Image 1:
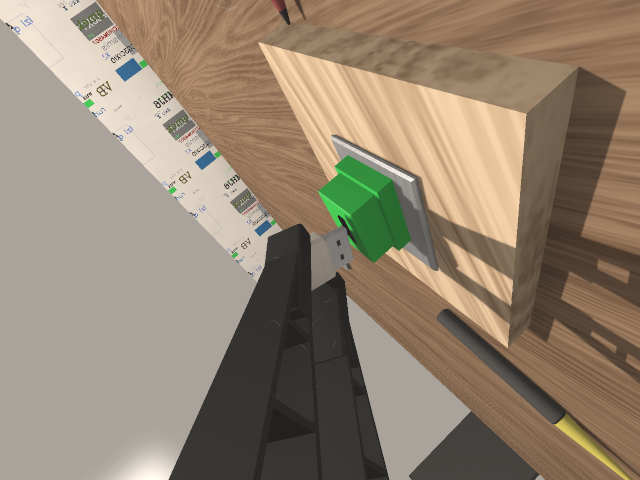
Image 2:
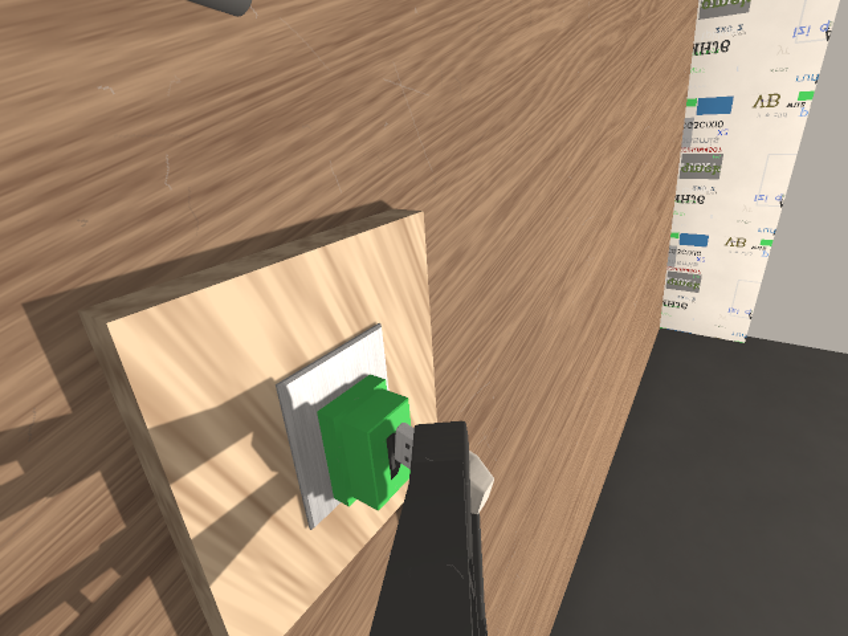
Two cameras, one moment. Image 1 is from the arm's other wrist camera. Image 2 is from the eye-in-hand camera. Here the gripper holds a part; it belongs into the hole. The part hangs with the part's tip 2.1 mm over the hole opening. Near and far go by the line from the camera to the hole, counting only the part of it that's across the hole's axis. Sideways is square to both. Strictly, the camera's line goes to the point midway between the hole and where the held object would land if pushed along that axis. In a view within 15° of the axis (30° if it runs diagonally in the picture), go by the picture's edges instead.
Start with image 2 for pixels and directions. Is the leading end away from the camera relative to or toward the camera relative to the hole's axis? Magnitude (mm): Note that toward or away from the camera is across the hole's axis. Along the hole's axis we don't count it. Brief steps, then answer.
Image 2: leading end at (399, 438), hole at (394, 454)
Image 1: leading end at (346, 241), hole at (346, 228)
Let g be the gap along the axis, d the offset away from image 2's camera, and s the offset downward in image 2
s ≈ -4.4 mm
In image 2 it looks -0.4 mm out along the axis: 0.86 g + 0.51 d + 0.01 s = -0.4
In image 1 it looks 3.5 mm across the axis (down is positive): -0.99 d + 0.13 s = 3.5
Solving: g = 2.0 mm, d = -4.1 mm
So: 4.1 mm toward

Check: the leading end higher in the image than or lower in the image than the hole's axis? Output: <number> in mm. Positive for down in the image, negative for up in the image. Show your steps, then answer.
Leading end at (399, 438), hole at (394, 454)
Gap along the axis ≈ 2.1 mm
Pushed straight in, it lands at (393, 436)
Its miss has a component of 16.6 px up in the image
Scale that way ≈ 3.73 px/mm
Offset = 16.6 / 3.73 = 4.5 mm
So: -4.5

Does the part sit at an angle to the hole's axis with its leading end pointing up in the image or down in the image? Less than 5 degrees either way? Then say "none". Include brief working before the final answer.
Leading end at (399, 438)
20 mm back along its center line: (461, 480)
If it were straight, that would be at (462, 465)
The difference has a component of 14.4 px down in the image
At about 4.11 px/mm, that's 14.4 / 4.11 = 3.5 mm
Its back end leans asin(3.5 / 20) = 10° that way, so its leading end points up in the image
So: up

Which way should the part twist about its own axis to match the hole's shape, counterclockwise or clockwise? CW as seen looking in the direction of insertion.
clockwise

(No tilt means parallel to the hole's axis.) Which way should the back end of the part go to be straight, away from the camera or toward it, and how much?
Toward the camera, 13 degrees.

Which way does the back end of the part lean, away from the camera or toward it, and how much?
Away from the camera, 13 degrees.

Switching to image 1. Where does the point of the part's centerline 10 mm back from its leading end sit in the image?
(323, 255)

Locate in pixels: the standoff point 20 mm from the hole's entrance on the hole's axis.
(302, 267)

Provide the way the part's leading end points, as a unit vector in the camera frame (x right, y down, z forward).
[0.83, -0.46, 0.32]

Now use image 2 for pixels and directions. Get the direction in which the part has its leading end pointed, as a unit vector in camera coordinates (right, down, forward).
[-0.81, -0.43, 0.40]

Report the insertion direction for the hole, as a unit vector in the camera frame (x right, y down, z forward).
[-0.82, -0.19, 0.54]

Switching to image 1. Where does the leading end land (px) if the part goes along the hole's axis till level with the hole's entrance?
(350, 238)
